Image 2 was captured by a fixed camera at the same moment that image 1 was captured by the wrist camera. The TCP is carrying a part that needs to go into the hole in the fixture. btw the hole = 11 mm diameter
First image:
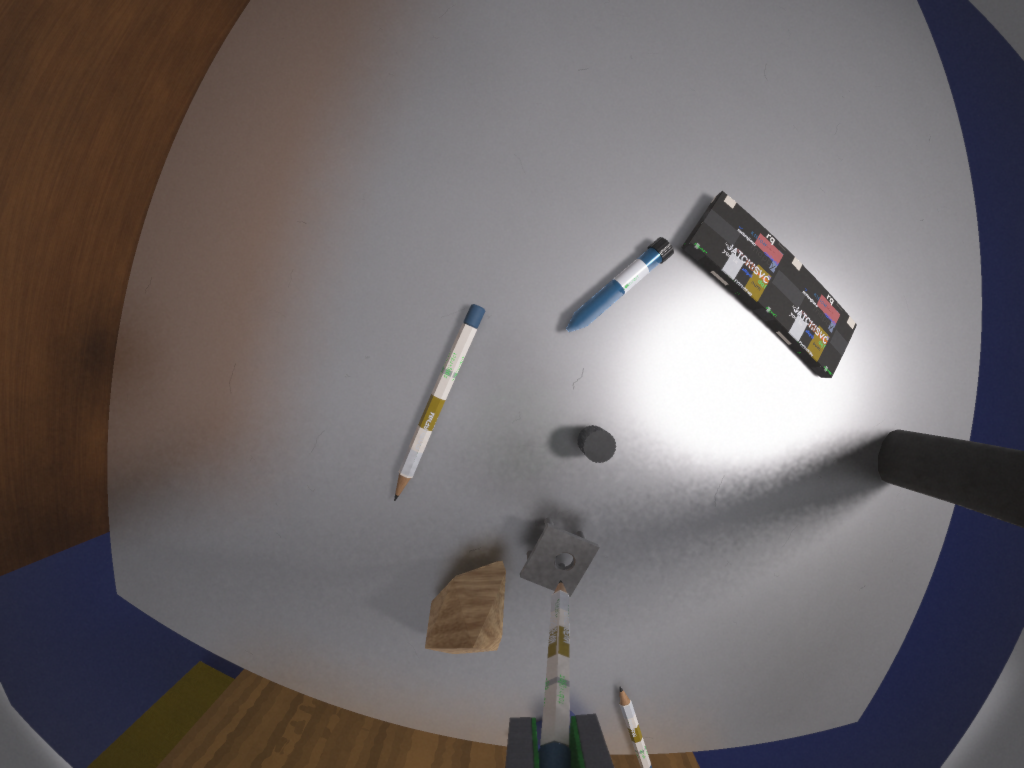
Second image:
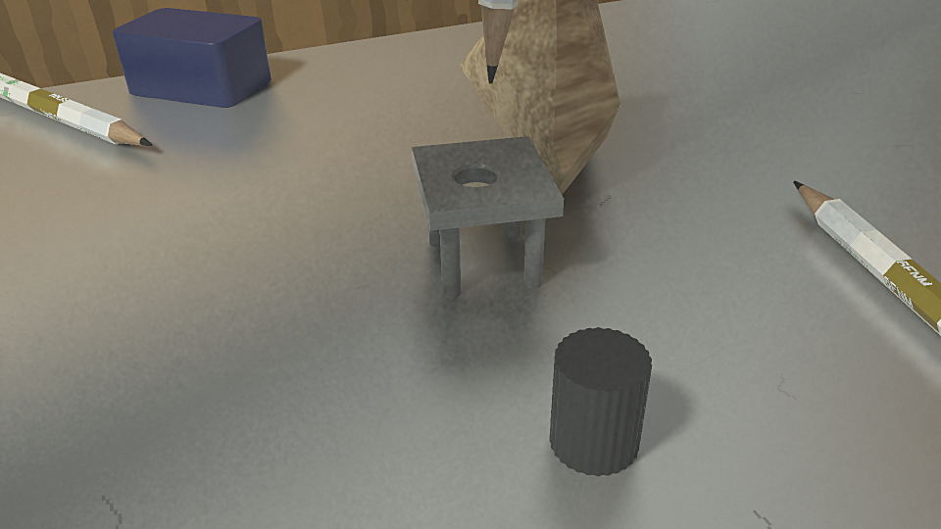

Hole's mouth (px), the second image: [475, 175]
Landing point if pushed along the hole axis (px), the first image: [556, 562]
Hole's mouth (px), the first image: [564, 562]
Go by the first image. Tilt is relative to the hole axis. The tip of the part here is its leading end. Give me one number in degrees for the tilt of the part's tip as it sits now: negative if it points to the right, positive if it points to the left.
-6°
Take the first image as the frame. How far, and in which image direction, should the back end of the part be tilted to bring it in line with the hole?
6° to the right
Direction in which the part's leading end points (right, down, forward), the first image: [0.11, -0.01, 0.99]
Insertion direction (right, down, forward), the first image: [0.00, -0.02, 1.00]
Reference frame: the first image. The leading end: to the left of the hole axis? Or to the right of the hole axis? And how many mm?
5 mm left
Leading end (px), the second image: [490, 83]
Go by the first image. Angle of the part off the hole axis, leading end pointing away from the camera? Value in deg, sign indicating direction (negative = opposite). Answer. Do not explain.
+2
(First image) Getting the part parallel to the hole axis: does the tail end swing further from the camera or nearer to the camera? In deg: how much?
2° further
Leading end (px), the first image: [560, 580]
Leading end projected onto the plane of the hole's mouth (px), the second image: [490, 169]
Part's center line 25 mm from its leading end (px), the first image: [560, 604]
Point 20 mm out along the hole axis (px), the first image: [568, 577]
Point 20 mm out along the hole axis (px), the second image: [475, 102]
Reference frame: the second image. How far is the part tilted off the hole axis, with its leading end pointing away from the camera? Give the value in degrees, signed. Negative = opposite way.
-4
